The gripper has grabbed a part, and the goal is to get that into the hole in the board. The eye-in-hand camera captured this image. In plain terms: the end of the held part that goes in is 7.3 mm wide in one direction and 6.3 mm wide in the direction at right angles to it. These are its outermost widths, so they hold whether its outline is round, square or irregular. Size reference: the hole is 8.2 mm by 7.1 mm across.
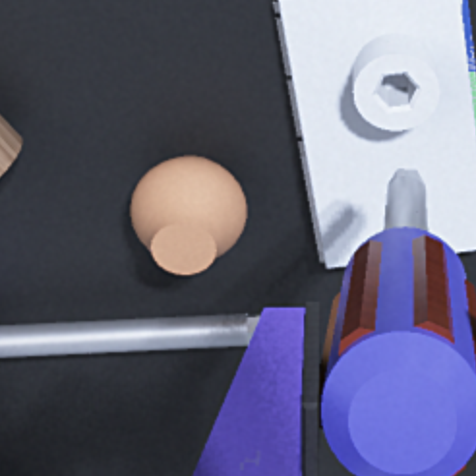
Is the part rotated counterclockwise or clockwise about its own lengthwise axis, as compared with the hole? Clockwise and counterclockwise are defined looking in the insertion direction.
clockwise

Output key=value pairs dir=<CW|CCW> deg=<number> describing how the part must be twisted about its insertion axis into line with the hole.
dir=CCW deg=9

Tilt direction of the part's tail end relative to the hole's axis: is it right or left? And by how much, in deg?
1° left

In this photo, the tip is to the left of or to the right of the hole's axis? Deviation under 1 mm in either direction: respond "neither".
neither

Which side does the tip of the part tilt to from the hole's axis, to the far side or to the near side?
far side

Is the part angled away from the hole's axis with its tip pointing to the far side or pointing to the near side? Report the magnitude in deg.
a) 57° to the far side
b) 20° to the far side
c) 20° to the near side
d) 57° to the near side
b

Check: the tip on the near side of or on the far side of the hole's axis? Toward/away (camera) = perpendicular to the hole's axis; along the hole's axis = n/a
far side

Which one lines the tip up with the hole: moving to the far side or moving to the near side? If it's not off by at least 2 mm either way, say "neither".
near side
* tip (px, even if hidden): [406, 184]
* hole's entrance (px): [396, 92]
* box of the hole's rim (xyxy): [377, 76, 415, 109]
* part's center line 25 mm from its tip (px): [406, 213]
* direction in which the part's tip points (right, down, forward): [0.05, -0.09, 0.99]
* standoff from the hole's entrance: 23.4 mm
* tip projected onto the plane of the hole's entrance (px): [401, 125]
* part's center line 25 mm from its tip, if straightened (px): [412, 259]
